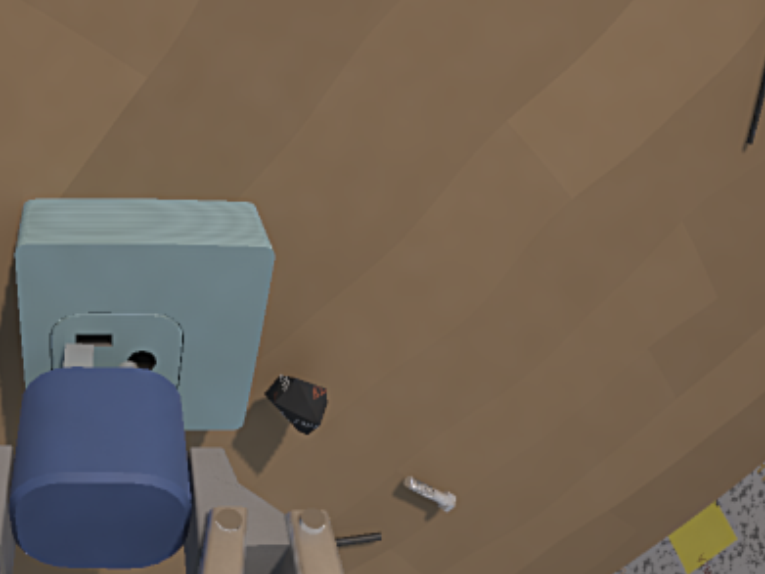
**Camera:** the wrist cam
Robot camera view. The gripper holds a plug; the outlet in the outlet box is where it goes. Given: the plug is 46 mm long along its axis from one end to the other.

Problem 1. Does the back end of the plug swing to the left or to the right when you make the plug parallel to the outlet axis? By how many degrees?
1.2° right

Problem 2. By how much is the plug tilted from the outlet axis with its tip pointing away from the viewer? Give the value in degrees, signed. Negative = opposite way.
-0.8

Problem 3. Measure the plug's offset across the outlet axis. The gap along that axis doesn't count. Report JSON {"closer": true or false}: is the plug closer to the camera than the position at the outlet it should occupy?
{"closer": false}

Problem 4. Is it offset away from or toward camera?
Away
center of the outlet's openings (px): [116, 362]
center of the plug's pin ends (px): [102, 367]

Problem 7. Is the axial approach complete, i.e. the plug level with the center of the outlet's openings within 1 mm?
yes
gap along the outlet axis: 0 mm
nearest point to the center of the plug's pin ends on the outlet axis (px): [116, 363]
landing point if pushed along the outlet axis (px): [102, 366]
